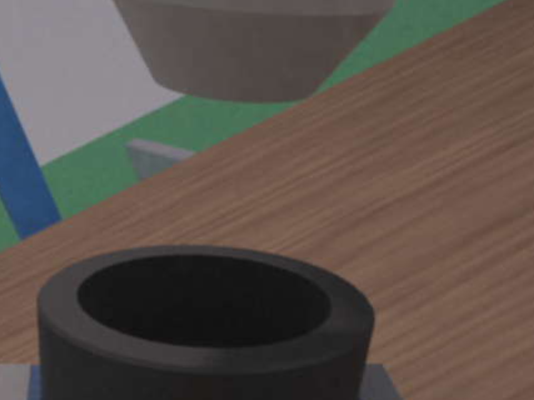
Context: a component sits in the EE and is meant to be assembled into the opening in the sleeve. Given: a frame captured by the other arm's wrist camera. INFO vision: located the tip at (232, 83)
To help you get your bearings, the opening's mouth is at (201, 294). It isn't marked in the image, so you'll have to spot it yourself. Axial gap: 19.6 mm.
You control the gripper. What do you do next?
Swing the component's tail end 4° to the left and 5° further from the camera, pivoting on its tip. Shift the component 0.0012 m to the left and 0.0020 m further from the camera. Then guide it straight in.

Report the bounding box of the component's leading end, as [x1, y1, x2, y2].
[153, 66, 313, 103]

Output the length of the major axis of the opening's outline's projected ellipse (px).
254

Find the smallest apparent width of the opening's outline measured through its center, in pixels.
93

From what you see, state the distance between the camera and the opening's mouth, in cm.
7.5 cm

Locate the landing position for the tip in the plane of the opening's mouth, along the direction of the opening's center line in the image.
(212, 302)

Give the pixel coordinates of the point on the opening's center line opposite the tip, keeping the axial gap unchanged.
(219, 80)

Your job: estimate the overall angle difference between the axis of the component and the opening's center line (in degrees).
6
